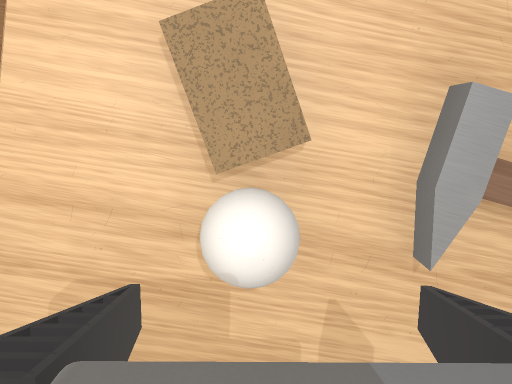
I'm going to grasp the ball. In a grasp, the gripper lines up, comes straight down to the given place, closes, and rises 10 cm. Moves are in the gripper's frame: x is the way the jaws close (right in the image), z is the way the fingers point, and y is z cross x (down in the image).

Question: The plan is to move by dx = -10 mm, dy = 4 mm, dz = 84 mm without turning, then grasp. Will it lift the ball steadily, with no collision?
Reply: No.

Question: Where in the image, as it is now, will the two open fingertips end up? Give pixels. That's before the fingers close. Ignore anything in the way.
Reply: (163, 249) and (344, 250)

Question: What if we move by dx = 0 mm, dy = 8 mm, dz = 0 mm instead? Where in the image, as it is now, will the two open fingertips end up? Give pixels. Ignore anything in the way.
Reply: (141, 326) and (417, 327)

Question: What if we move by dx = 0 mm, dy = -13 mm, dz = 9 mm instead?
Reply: (146, 262) and (412, 264)

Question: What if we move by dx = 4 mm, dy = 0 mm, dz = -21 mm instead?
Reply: (136, 333) and (456, 335)

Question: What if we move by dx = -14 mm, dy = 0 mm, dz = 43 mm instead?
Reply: (134, 266) and (353, 267)

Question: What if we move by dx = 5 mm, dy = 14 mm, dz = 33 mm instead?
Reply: (172, 303) and (399, 304)

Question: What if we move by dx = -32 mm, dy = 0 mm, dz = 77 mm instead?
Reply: (119, 245) and (306, 246)

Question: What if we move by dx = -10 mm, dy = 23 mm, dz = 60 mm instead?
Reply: (153, 297) and (351, 298)

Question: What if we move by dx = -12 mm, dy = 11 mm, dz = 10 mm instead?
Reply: (118, 321) and (377, 322)
